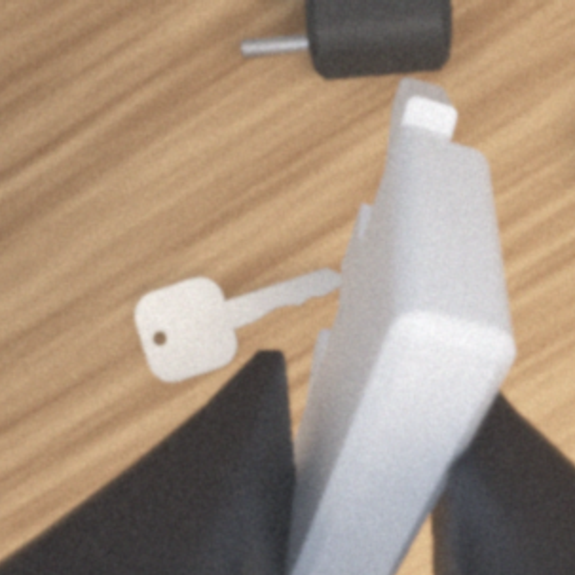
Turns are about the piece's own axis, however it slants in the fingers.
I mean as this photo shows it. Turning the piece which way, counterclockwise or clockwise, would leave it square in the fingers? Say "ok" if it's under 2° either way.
Counterclockwise
